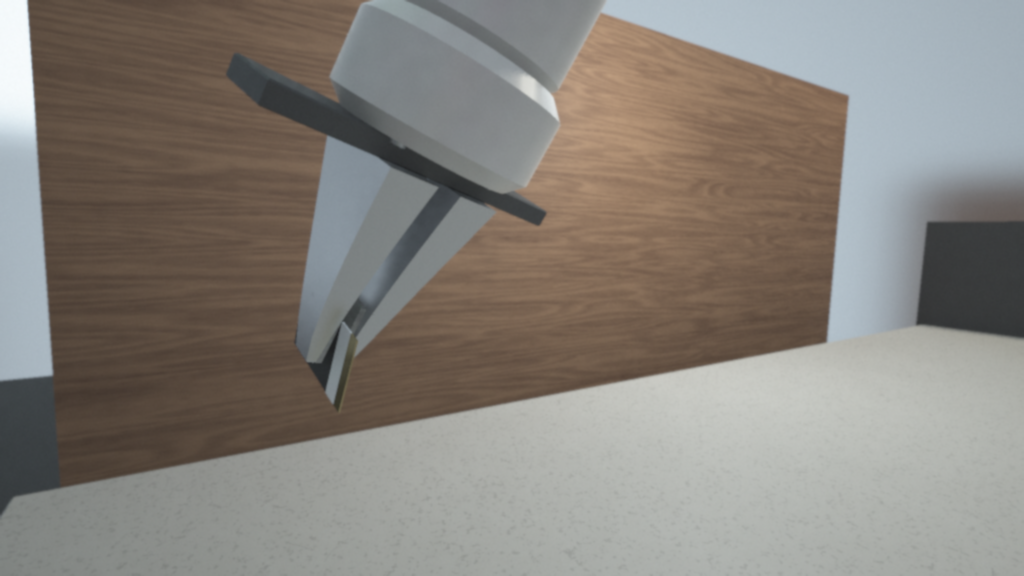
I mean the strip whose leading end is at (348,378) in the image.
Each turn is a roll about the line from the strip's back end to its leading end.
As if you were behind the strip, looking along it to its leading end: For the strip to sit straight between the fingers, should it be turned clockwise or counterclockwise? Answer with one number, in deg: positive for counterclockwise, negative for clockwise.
+14
